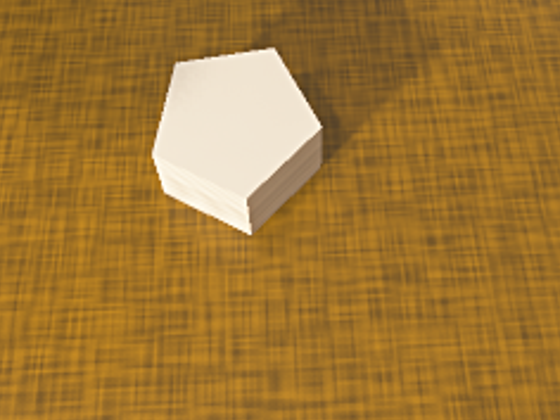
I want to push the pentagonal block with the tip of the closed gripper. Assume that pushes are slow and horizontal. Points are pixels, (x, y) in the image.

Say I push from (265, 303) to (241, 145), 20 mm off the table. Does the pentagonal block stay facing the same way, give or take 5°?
Yes
